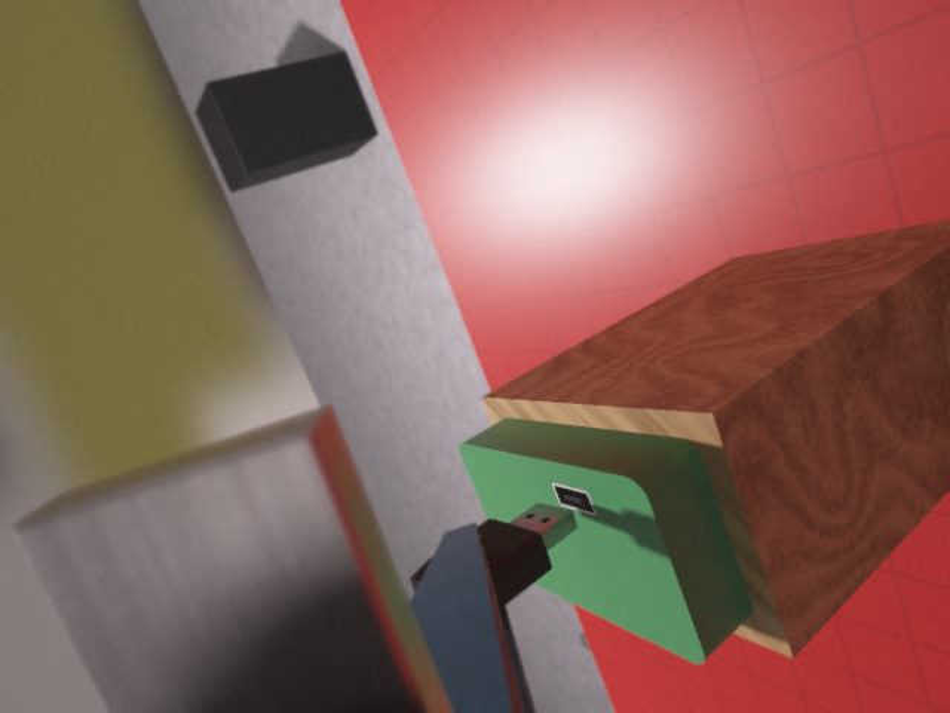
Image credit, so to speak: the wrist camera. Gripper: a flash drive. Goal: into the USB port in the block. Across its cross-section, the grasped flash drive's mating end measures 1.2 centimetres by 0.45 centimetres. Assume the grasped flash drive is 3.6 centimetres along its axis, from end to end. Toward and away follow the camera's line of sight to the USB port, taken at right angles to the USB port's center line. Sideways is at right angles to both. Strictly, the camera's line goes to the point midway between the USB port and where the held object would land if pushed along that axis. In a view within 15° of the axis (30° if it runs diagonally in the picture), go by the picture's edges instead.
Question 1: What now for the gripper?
Tilt the flash drive's tail end 6° to the far side, pivoting on its leading end. Move the flash drive 0.9 mm toward the top of the picture and 2.1 mm to the near side. Then slide it straight in.

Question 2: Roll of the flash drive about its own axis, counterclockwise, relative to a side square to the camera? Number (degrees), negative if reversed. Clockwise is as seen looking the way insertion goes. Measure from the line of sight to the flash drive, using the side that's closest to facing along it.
-31

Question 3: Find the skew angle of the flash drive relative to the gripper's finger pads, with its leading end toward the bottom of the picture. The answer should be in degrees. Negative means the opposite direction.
0
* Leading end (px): (558, 514)
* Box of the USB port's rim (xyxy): [553, 485, 594, 512]
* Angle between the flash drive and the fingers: 53°
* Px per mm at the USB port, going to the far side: 2.0
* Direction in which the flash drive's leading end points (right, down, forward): [0.76, -0.37, 0.54]
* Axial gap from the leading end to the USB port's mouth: 4.5 mm
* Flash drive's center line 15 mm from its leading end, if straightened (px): (507, 549)
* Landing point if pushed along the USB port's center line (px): (572, 504)
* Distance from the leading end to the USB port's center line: 2.3 mm
